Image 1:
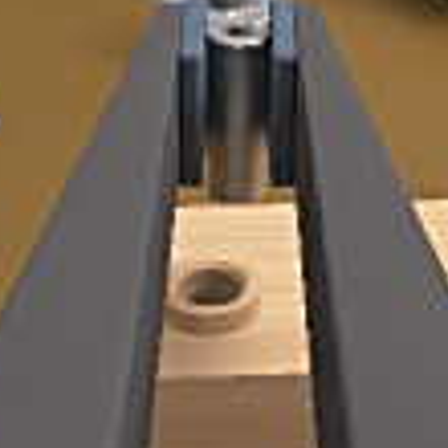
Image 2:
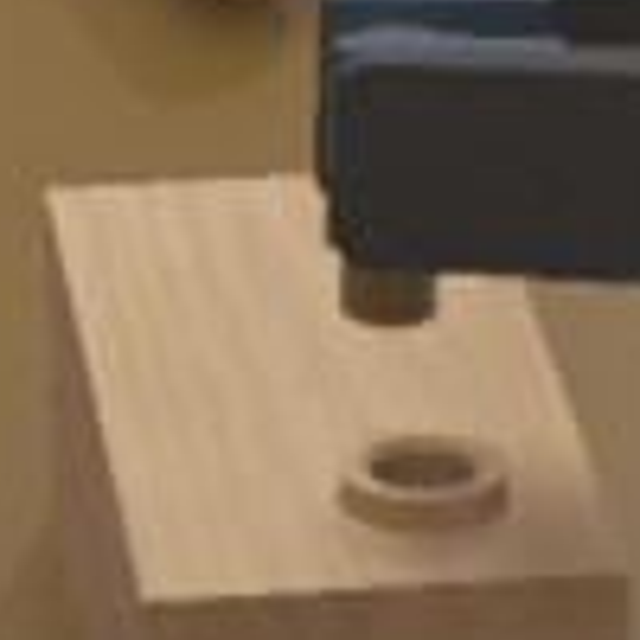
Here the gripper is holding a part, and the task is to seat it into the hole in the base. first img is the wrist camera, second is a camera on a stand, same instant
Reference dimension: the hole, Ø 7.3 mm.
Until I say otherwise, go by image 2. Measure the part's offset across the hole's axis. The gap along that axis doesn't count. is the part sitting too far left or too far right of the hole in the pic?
too far left
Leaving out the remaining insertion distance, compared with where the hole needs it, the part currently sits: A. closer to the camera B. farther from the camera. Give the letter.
B
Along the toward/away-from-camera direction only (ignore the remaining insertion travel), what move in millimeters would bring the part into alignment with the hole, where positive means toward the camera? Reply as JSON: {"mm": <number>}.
{"mm": 2.6}
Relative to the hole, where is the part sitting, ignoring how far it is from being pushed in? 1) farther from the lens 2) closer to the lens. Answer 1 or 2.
1
